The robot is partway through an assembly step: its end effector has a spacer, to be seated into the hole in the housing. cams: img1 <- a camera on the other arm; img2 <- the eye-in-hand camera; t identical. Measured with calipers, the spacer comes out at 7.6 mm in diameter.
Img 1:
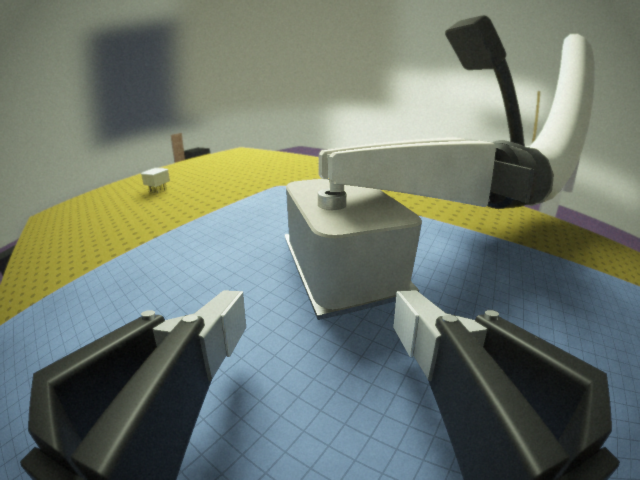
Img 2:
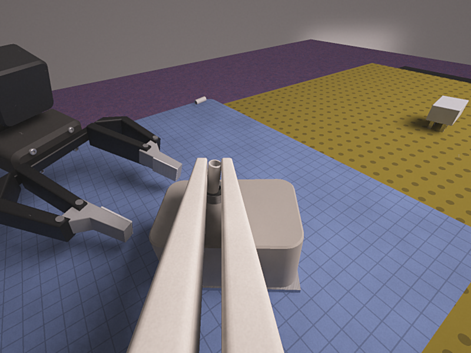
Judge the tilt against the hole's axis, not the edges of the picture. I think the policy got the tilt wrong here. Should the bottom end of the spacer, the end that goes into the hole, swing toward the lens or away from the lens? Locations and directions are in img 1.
away

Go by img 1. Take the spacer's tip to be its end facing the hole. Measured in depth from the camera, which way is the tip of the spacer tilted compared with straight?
Toward the camera
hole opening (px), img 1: (332, 192)
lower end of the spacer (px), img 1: (337, 191)
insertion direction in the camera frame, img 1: [0.01, 0.88, 0.48]
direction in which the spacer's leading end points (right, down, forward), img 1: [0.08, 0.95, 0.30]
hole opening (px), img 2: (214, 188)
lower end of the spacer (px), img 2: (212, 189)
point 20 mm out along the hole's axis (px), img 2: (210, 161)
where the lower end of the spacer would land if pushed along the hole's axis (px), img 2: (212, 190)
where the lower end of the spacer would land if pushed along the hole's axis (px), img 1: (337, 192)

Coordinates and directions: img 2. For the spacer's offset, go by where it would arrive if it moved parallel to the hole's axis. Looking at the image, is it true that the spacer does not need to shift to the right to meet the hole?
No

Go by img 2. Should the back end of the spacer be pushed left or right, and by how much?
Left, 12°

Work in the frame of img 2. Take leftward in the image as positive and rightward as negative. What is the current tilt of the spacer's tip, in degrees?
12°
